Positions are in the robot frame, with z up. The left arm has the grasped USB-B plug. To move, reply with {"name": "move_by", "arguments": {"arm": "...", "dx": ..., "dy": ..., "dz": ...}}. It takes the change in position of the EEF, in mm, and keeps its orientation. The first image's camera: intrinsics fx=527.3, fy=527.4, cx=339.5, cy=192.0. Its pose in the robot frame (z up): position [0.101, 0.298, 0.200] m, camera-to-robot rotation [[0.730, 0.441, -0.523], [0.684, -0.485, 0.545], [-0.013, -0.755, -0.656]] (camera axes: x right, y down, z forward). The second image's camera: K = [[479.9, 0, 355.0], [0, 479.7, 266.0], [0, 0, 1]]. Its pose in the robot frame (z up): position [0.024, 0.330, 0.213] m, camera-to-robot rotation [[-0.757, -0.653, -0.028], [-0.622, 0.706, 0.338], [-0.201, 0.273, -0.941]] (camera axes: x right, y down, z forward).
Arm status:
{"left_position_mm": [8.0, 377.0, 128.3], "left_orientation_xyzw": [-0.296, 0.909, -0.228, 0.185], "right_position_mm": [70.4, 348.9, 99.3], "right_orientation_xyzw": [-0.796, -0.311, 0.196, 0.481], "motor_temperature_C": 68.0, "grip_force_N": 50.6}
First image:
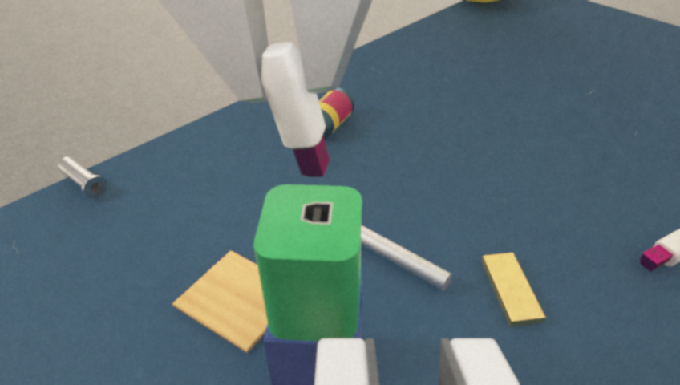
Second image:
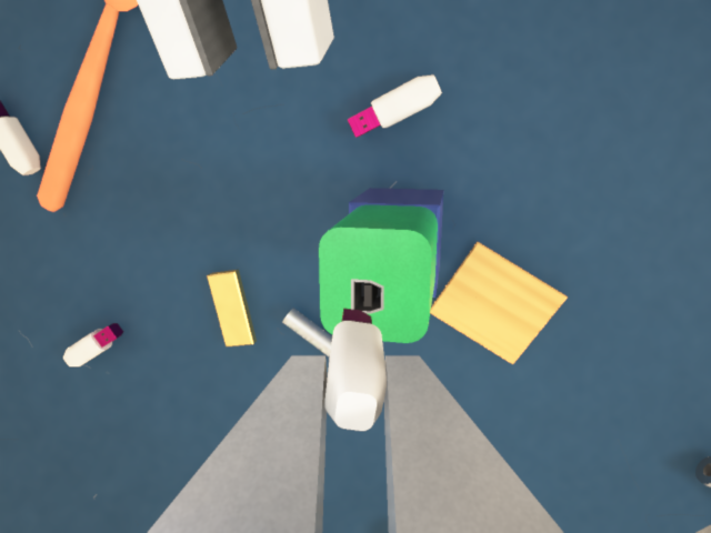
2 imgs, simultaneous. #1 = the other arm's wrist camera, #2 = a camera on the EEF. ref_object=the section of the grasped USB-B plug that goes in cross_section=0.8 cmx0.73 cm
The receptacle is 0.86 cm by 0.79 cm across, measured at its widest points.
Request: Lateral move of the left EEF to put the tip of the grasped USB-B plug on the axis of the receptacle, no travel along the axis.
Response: {"name": "move_by", "arguments": {"arm": "left", "dx": 0.9, "dy": -1.3, "dz": 0.0}}

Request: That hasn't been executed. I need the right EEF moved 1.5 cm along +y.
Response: {"name": "move_by", "arguments": {"arm": "right", "dx": 0.0, "dy": 15.0, "dz": 0.0}}
